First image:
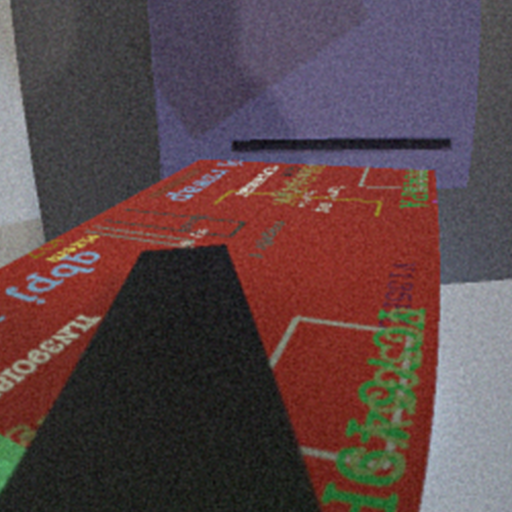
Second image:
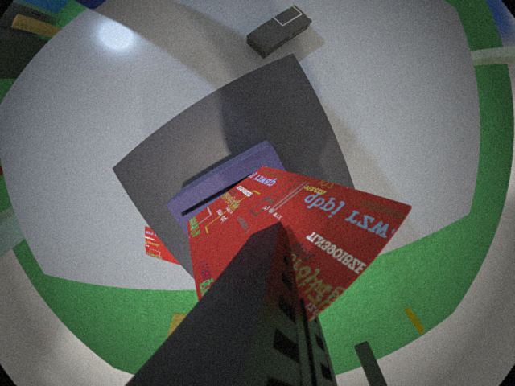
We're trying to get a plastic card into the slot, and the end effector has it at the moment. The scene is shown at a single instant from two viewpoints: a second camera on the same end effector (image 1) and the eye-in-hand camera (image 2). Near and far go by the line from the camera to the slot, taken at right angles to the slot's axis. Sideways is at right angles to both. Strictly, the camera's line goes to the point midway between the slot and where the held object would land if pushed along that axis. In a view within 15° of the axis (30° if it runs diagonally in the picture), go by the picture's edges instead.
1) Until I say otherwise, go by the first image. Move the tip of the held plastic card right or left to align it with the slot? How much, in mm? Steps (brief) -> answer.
Leading end at (311, 166), slot at (346, 144)
Gap along the axis ≈ 11.9 mm
Pushed straight in, it lands at (306, 149)
Its miss has a component of 38.2 px left
Scale that way ≈ 4.1 px/mm
Offset = 38.2 / 4.1 = 9.3 mm
Final answer: Right, 9.3 mm

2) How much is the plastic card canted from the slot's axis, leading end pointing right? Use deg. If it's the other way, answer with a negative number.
15

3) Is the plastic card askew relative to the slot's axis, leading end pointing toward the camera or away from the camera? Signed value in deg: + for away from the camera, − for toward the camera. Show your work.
Leading end at (311, 166)
30 mm back along its center line: (271, 212)
If it were straight, that would be at (332, 229)
The difference has a component of 36.1 px toward the camera
At about 5.51 px/mm, that's 36.1 / 5.51 = 6.6 mm
Its back end leans asin(6.6 / 30) = 13° that way, so its leading end points away from the camera
Final answer: 13

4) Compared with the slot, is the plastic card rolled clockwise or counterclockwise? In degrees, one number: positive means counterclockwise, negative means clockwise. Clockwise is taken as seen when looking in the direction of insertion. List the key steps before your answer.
Across its leading end, its midline runs from (205, 161) to (428, 172)
Matched to the slot, that would run from (205, 156) to (428, 177)
So it's rolled about 2° counterclockwise
Final answer: 2

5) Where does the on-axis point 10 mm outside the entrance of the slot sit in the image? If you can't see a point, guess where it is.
(354, 158)

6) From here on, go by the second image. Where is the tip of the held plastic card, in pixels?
(225, 193)

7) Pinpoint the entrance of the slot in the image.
(215, 196)

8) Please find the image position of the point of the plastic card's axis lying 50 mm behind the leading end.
(259, 228)

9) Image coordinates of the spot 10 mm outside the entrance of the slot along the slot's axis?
(212, 202)

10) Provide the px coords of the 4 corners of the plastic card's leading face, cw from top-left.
(188, 220), (261, 167), (261, 168), (189, 221)

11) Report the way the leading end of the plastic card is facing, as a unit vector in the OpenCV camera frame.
[-0.37, -0.21, 0.91]

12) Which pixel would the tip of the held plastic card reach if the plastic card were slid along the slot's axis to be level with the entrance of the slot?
(227, 187)
